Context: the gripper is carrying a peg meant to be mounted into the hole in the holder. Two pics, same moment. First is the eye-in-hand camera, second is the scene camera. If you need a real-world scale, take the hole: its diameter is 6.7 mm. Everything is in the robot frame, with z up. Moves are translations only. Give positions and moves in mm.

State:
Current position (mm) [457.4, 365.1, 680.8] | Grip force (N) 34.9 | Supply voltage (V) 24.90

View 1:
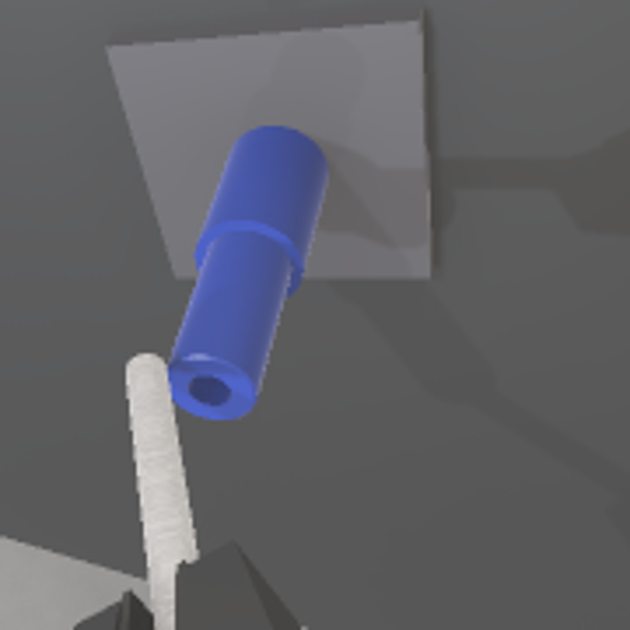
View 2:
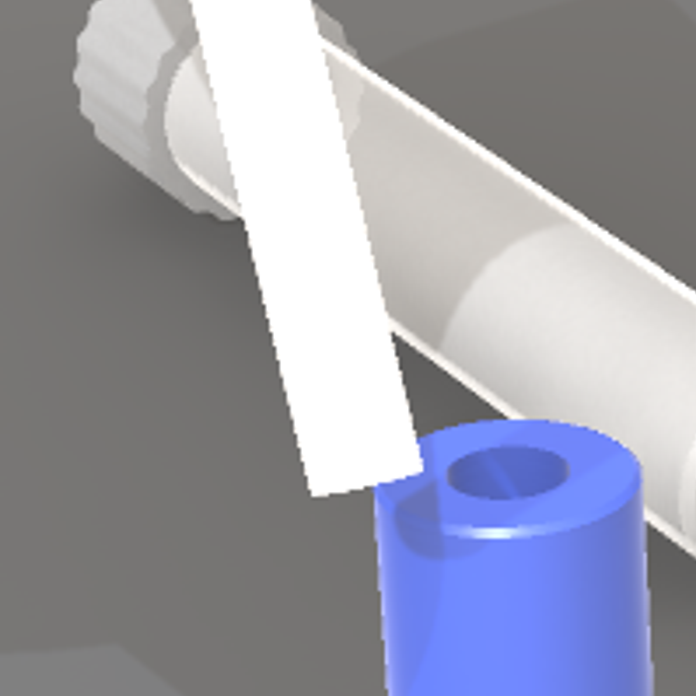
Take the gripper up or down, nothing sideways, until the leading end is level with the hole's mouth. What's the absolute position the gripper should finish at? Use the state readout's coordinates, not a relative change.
[457.4, 365.1, 677.3]
